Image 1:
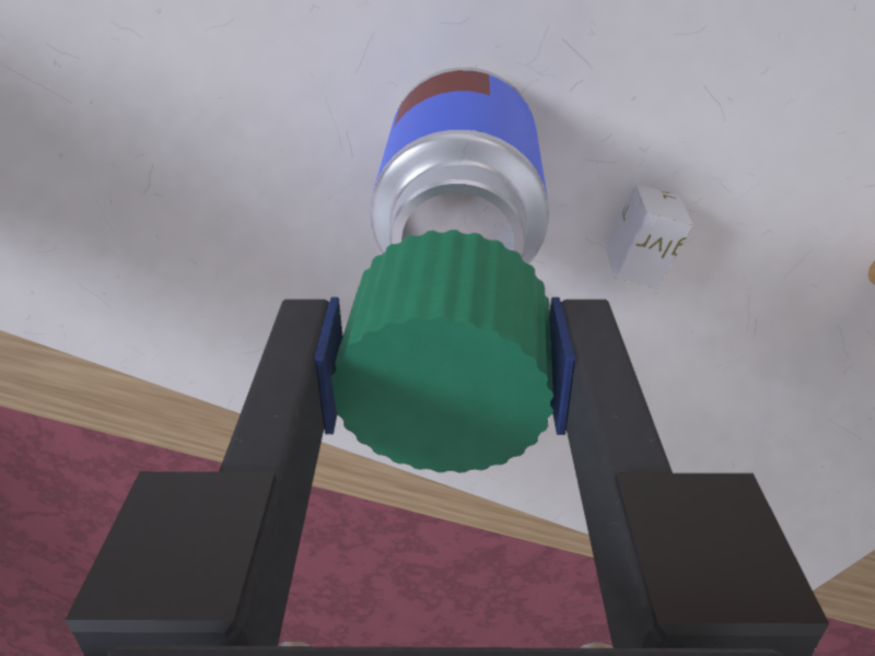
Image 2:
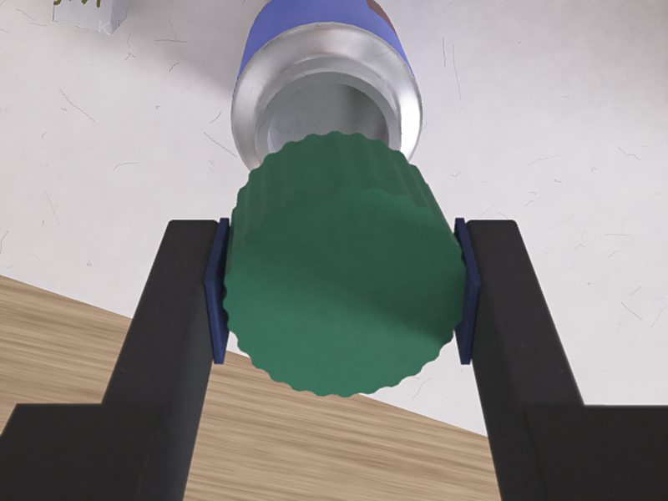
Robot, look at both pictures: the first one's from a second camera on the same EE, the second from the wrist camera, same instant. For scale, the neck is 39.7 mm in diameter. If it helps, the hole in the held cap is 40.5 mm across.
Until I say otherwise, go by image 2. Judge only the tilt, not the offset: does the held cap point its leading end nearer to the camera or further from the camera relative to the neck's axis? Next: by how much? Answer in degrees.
3° further
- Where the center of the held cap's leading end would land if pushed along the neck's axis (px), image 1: (457,229)
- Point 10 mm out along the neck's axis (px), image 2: (329,156)
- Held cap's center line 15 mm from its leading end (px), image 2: (340,261)
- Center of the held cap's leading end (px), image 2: (334,230)
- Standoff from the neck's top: 39.7 mm
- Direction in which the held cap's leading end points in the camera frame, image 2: [-0.08, -0.46, 0.88]
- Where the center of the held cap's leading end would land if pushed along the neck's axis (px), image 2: (329,158)
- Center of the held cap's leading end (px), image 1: (452,311)
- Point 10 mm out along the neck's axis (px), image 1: (456,262)
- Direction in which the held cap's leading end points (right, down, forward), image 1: [0.10, -0.65, 0.75]

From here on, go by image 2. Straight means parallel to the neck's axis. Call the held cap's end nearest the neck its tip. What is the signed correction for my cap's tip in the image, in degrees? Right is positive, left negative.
3°

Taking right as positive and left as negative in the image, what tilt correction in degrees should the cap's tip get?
3°
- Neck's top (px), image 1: (457,244)
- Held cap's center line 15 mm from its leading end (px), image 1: (446,354)

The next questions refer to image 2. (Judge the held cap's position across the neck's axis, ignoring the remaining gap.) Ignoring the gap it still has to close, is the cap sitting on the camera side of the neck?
No

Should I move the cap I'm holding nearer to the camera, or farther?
I should move it nearer.
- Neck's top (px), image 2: (328,141)

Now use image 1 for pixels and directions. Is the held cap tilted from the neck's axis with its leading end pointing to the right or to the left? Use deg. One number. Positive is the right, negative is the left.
2
